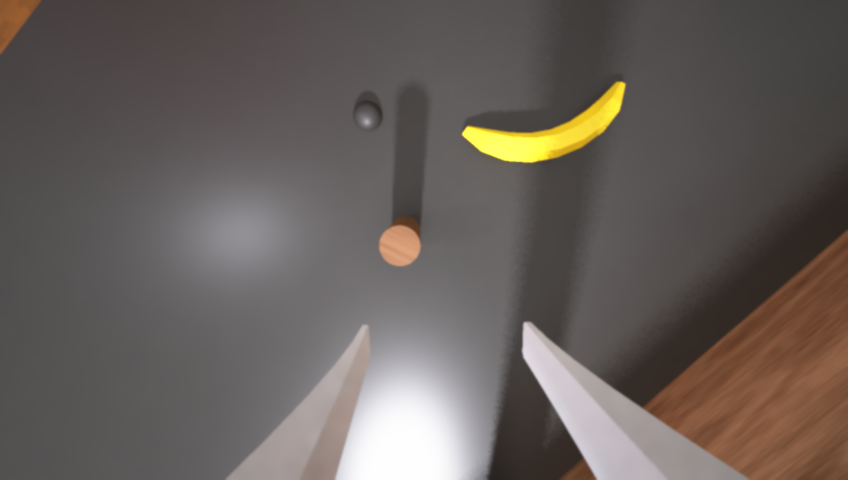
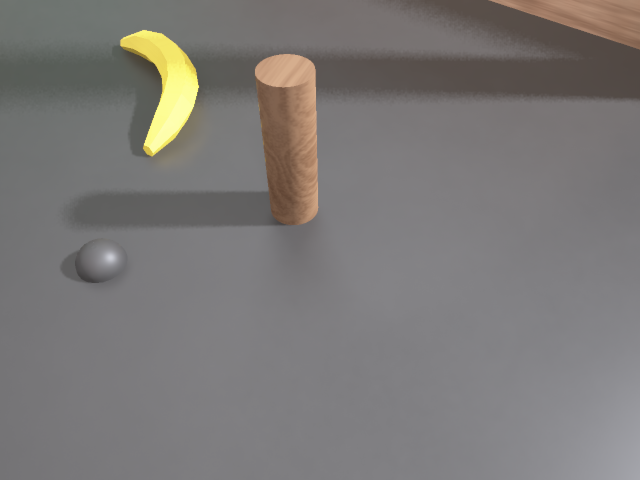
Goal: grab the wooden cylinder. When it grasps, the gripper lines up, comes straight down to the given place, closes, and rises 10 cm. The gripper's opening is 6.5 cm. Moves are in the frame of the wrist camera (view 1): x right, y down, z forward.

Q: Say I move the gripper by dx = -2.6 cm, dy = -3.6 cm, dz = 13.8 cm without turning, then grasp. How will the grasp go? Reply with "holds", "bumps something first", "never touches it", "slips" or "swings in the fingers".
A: holds

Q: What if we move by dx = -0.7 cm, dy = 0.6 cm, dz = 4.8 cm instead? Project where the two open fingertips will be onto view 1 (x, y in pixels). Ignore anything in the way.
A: (370, 325) and (484, 323)

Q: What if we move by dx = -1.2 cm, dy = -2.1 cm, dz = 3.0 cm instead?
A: (356, 281) and (481, 279)

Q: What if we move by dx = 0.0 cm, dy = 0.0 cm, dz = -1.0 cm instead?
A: (364, 348) and (531, 345)

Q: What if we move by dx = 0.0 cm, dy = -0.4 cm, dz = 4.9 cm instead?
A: (383, 307) and (496, 305)

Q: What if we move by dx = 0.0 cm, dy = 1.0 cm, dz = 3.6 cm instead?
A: (381, 337) and (502, 335)

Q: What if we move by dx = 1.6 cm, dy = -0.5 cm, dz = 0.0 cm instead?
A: (406, 328) and (560, 325)

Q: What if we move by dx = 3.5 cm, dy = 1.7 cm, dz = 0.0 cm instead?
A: (451, 381) and (605, 377)

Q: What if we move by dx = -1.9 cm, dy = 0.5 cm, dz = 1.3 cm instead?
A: (332, 342) and (472, 339)
